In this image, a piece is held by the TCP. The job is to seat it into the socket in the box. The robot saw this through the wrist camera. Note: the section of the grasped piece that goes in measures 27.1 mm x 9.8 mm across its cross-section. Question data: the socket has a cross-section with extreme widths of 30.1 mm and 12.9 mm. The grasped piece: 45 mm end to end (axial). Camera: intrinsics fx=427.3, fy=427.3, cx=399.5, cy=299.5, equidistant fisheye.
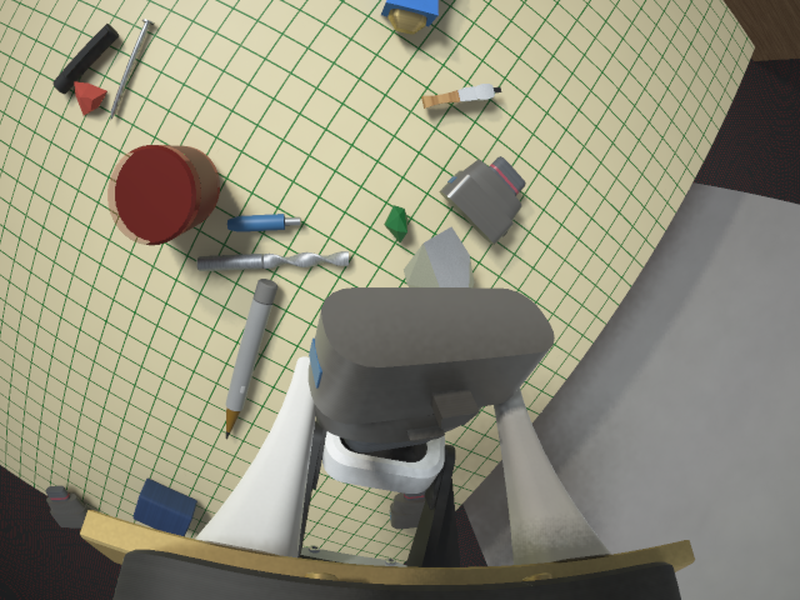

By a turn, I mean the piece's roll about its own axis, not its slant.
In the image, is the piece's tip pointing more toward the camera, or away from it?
Away
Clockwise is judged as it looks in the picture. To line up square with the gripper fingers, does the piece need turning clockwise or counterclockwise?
Clockwise
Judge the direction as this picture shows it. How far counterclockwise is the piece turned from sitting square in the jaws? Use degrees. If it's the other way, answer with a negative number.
18.4
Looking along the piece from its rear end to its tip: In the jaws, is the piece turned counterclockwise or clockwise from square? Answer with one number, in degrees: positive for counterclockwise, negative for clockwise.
18.4
